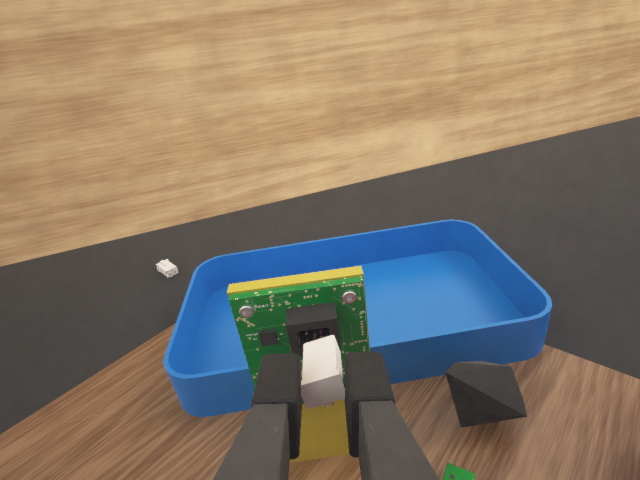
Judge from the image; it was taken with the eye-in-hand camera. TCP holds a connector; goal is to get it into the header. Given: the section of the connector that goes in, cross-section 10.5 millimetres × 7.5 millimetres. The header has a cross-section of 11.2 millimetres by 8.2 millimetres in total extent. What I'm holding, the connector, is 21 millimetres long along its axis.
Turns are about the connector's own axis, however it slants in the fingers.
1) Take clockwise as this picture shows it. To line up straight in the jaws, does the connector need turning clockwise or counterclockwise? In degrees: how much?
18 degrees clockwise

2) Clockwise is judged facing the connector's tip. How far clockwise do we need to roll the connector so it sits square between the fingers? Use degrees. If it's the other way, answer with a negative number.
-18

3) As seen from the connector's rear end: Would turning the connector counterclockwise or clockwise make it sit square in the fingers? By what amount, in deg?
18 degrees clockwise

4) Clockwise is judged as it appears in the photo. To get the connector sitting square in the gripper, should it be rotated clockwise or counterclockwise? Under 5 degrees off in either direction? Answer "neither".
Clockwise
